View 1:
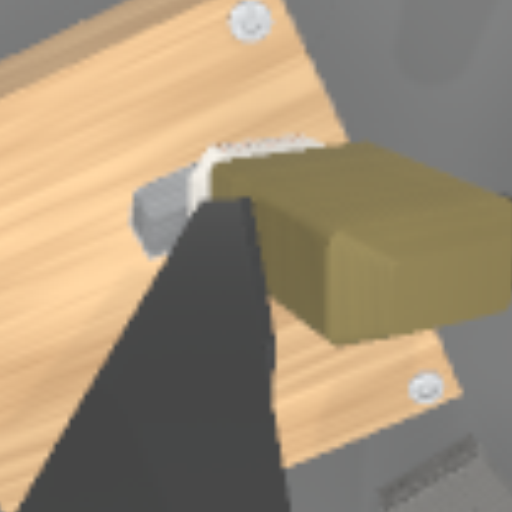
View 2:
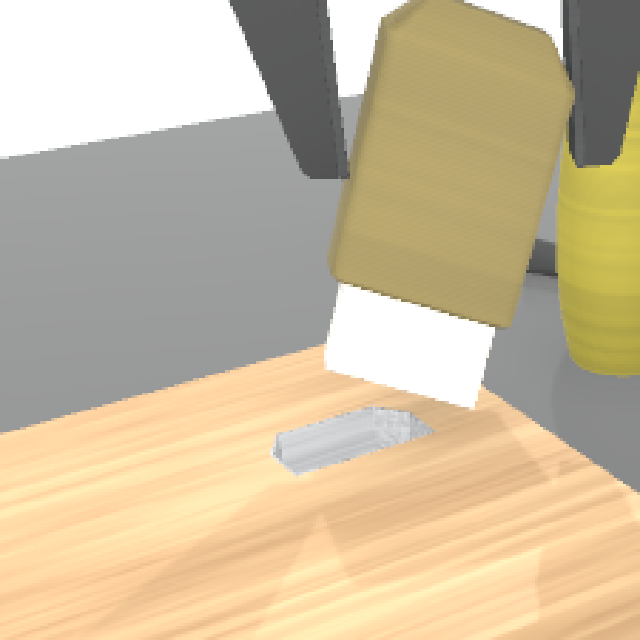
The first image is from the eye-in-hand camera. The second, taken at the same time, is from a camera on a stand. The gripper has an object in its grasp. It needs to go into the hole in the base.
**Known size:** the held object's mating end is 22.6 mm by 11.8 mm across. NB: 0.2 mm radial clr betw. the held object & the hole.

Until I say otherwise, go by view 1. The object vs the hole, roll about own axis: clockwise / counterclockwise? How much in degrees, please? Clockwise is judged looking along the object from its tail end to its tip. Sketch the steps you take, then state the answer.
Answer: Across its tip, its midline runs from (255, 139) to (256, 211)
Matched to the hole, that would run from (240, 145) to (271, 205)
So it's rolled about 27° clockwise
Answer: clockwise, 27°
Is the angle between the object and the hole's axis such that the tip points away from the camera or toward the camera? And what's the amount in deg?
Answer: away, 7°
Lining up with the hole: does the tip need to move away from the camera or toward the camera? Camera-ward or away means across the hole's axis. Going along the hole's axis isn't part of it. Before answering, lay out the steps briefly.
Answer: View 1: tip at (255, 176), hole at (197, 201)
View 2: tip at (397, 379), hole at (345, 436)
Let g be the gap along the axis, d the offset away from view 1's camera, and s the offset to the right in view 1
s ≈ 9.7 mm
In view 1 it looks -3.1 mm out along the axis: 0.45 g + 0.89 d - 0.05 s = -3.1
In view 2 it looks 8.0 mm out along the axis: 0.89 g - 0.46 d + 0.07 s = 8.0
Solving: g = 5.3 mm, d = -5.6 mm
Answer: away
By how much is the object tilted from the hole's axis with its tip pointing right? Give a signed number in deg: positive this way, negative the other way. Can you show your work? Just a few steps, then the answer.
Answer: Tip at (255, 176)
50 mm back along its center line: (434, 275)
If it were straight, that would be at (292, 356)
The difference has a component of 152.9 px right
At about 8.44 px/mm, that's 152.9 / 8.44 = 18.1 mm
Its tail end leans asin(18.1 / 50) = 21° that way, so its tip points left
Answer: -21
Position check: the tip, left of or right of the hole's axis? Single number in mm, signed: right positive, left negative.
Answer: 9.7
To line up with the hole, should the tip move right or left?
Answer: left
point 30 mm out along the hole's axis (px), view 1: (206, 296)
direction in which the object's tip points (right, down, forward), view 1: [-0.36, -0.12, 0.93]
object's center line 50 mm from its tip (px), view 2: (481, 44)
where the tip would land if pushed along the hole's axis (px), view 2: (400, 411)
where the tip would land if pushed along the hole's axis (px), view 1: (252, 161)
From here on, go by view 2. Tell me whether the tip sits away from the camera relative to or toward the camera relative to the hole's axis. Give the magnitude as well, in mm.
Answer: away, 7.1 mm
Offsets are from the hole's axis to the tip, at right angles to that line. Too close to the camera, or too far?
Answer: Too far.
